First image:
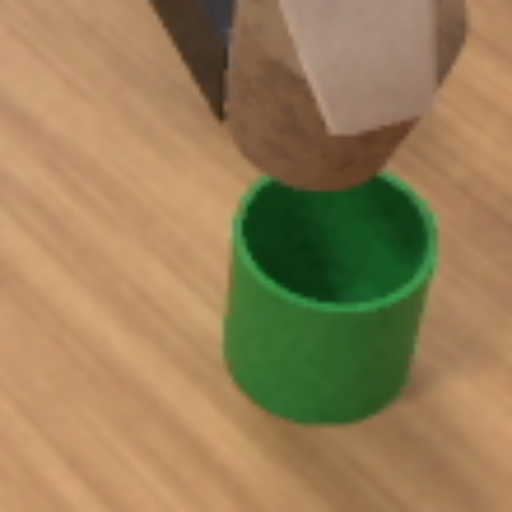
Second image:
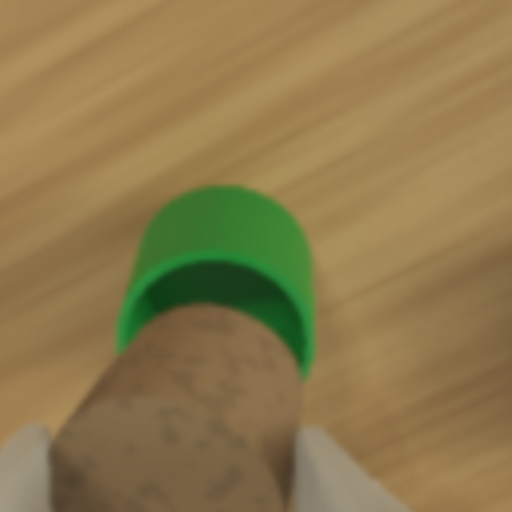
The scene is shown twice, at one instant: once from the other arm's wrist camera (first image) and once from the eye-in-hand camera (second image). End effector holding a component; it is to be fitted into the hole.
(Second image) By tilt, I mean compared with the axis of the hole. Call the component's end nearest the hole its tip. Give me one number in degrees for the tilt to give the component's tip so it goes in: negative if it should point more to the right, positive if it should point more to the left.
+10°
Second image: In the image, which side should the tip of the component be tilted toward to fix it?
Left
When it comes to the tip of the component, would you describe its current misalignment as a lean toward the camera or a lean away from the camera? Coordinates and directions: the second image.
Toward
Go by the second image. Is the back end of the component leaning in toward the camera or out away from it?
away
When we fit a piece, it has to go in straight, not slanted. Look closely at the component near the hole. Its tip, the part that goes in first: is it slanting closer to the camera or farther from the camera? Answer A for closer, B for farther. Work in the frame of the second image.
A
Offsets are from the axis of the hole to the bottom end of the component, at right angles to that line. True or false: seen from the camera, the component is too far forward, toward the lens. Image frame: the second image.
True
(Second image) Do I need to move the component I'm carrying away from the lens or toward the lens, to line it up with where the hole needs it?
I need to move it away from the lens.
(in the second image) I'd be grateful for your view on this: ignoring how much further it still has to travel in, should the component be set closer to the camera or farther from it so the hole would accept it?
farther
